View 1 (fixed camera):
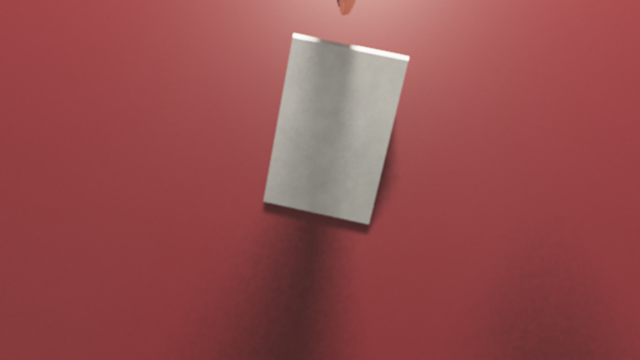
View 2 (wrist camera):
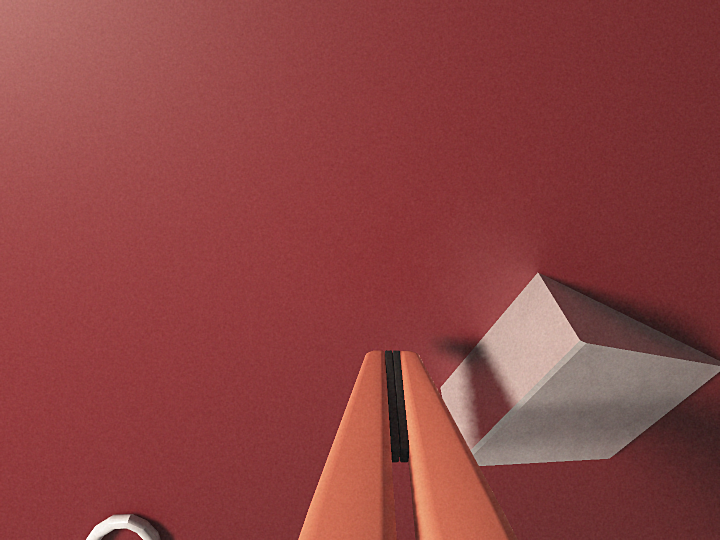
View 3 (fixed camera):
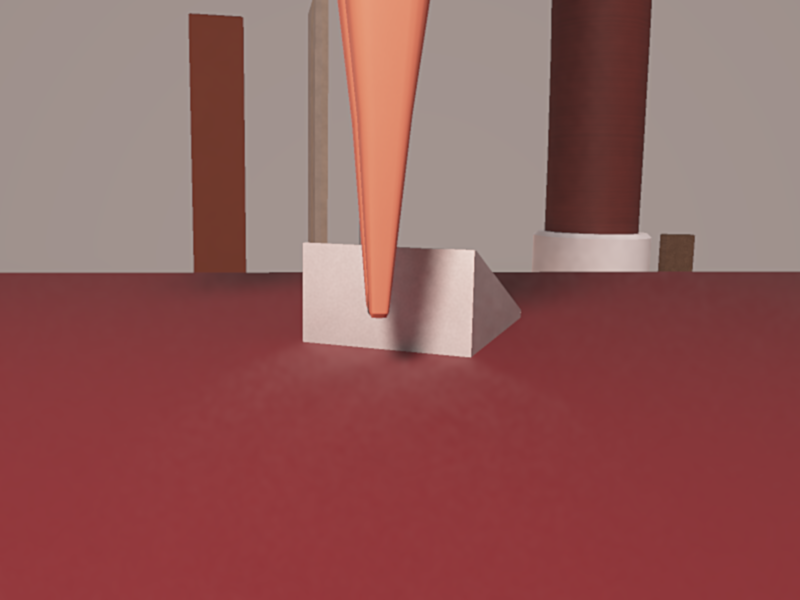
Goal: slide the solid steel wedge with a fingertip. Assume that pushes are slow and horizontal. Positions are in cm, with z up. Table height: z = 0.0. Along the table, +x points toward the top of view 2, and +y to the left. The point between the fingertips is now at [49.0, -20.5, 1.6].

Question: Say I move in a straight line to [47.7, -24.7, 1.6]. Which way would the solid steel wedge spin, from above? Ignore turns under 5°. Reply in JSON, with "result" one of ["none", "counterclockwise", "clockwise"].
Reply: {"result": "none"}
